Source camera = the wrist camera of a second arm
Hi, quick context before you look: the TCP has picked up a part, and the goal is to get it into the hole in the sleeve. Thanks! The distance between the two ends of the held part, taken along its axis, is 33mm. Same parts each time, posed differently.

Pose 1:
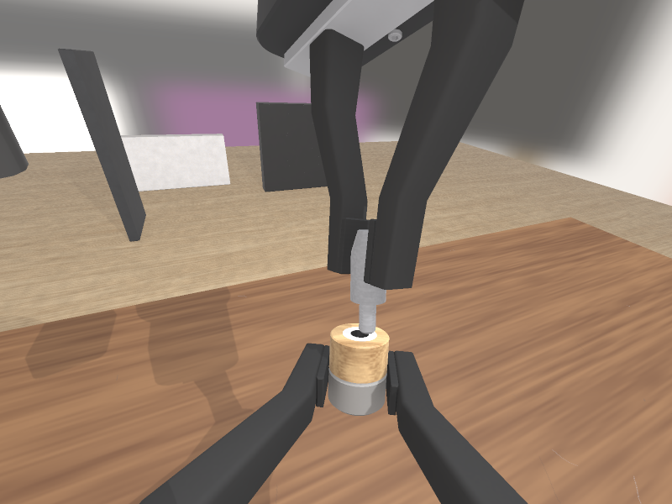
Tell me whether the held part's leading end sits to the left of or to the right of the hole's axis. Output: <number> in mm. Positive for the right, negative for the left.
2.4
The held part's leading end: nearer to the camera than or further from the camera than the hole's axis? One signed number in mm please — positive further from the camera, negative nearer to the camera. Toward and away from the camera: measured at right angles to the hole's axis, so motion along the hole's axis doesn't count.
-3.3
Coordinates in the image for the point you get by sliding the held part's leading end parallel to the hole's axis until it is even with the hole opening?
(366, 338)
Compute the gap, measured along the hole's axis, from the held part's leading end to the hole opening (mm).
2.4

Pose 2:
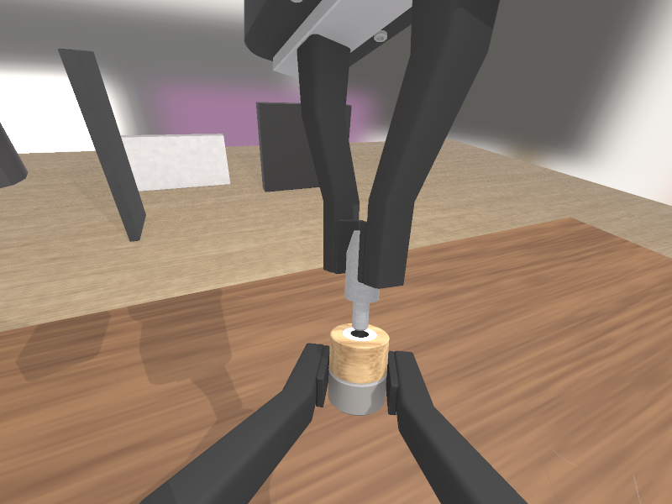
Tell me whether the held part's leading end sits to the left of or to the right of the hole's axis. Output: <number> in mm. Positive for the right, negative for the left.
0.0
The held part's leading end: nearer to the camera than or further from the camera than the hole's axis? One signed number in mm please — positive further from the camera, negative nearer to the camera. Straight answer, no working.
0.0
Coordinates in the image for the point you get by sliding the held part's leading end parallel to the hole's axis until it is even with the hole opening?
(359, 333)
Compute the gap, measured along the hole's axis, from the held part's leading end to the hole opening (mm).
1.8

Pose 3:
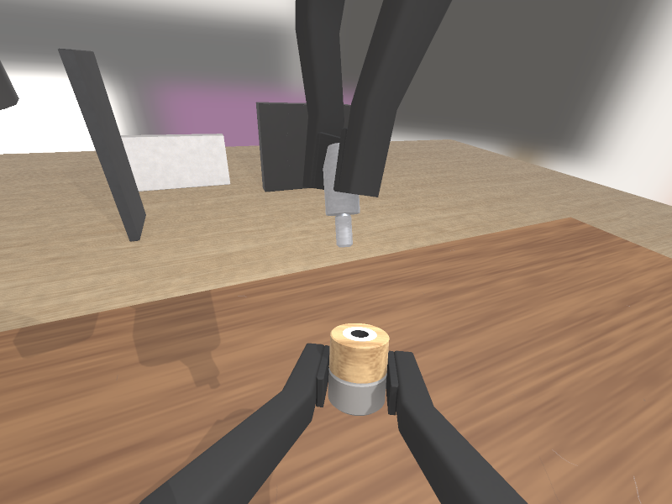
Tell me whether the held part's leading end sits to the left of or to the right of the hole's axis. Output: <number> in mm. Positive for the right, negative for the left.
-6.5
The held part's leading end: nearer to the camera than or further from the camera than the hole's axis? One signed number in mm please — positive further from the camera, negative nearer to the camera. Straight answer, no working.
1.9
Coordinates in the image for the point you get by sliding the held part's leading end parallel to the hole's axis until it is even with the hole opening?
(340, 330)
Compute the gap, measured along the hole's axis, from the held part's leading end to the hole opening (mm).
29.5

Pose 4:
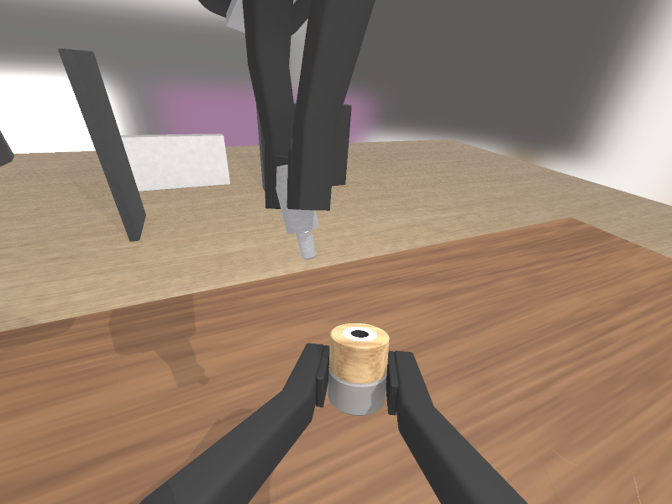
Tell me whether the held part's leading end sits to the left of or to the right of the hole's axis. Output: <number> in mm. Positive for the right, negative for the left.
-18.9
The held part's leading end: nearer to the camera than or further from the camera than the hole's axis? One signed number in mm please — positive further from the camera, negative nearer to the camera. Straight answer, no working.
10.3
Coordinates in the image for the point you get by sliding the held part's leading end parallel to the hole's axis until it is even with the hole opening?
(307, 320)
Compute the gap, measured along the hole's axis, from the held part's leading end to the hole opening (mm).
24.0

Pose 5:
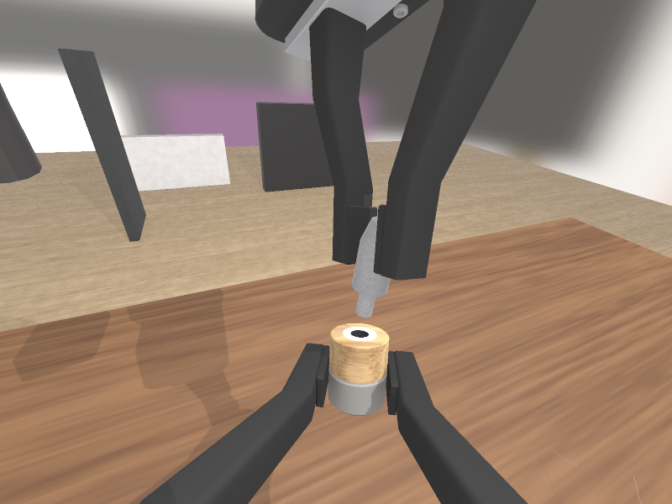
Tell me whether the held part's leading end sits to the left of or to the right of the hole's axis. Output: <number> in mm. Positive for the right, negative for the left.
0.9
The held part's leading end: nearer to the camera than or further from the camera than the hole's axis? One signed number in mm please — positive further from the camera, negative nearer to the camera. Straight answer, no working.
-1.3
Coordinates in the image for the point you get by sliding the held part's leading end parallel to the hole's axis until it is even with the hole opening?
(362, 335)
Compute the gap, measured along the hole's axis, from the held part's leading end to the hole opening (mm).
7.4

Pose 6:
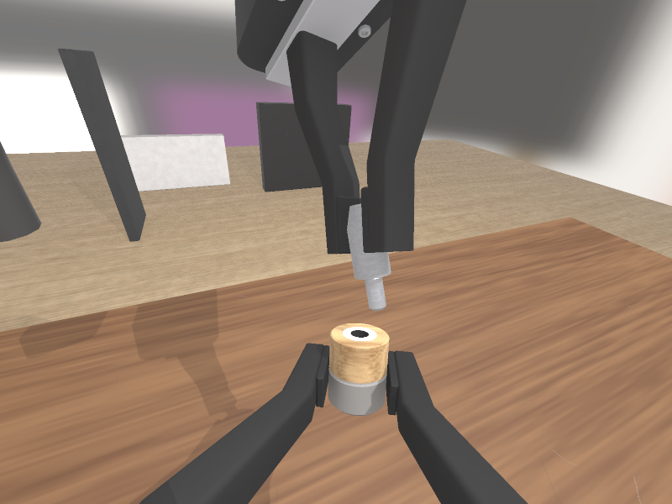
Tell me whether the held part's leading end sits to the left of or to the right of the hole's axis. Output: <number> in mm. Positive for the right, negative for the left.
5.5
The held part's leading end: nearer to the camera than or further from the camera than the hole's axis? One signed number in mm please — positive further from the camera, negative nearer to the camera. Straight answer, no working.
-5.1
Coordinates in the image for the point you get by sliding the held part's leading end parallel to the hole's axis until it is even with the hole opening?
(375, 341)
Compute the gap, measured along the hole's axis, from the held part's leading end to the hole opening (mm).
11.0

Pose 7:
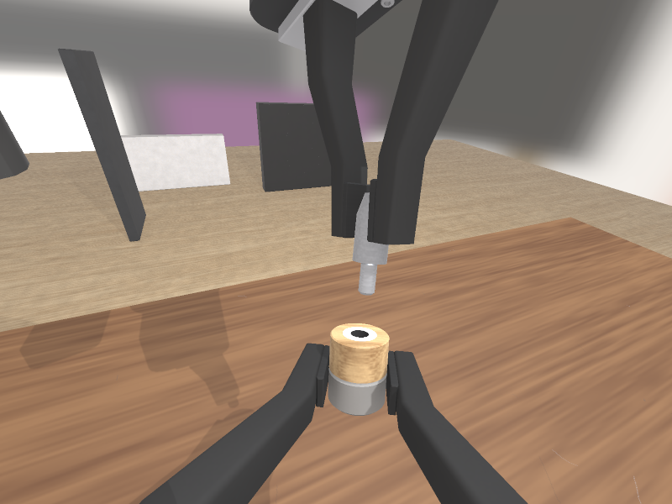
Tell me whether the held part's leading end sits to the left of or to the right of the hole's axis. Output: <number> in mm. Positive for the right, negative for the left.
1.4
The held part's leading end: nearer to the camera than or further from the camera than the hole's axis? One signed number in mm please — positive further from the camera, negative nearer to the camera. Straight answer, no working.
0.6
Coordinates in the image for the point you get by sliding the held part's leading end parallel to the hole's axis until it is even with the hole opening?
(363, 333)
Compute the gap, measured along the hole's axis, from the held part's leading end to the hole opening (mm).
14.0
